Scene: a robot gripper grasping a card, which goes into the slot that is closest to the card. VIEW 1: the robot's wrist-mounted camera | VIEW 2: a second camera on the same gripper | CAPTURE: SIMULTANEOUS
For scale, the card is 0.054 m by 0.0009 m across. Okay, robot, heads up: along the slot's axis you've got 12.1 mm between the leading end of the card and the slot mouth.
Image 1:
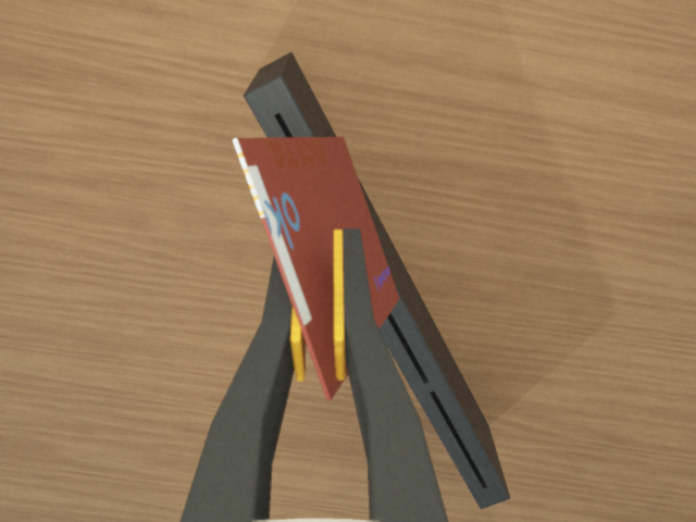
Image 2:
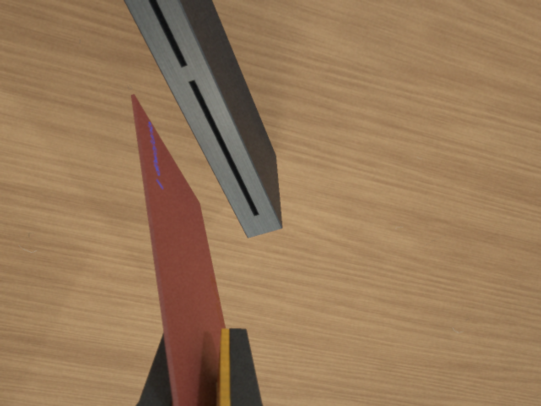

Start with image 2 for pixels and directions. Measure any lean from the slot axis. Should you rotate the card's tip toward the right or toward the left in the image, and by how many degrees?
Toward the right, 14.2°

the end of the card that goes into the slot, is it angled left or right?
left

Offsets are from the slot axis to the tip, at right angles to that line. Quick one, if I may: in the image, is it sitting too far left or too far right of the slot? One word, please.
left

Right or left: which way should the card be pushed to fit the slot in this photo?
It should be pushed to the right.

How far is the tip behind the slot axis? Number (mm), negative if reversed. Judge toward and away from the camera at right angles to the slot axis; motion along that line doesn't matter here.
-5.3

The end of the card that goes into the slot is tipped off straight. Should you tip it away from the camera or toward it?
away

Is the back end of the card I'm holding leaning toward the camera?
No.

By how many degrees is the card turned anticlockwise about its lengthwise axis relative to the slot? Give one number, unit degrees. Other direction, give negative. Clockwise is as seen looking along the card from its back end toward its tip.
-5.5

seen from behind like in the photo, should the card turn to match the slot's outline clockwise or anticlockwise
anticlockwise

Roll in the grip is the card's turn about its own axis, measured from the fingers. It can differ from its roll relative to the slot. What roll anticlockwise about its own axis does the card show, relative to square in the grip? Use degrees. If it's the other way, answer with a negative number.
18.5
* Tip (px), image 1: [370, 219]
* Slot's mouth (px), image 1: [318, 188]
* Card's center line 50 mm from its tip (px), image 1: [330, 243]
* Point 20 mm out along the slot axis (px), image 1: [316, 210]
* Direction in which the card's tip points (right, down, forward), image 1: [0.23, -0.18, 0.96]
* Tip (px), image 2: [170, 156]
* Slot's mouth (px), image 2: [227, 154]
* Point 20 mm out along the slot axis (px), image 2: [225, 193]
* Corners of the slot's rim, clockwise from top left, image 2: [188, 82], [195, 80], [259, 213], [253, 215]
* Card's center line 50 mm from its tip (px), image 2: [199, 315]
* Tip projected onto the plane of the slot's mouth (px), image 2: [174, 134]
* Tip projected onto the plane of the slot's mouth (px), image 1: [369, 205]

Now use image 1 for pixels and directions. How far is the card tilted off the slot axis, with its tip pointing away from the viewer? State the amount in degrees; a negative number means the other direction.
15.2

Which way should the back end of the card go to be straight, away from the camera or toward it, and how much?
Away from the camera, 15.2 degrees.
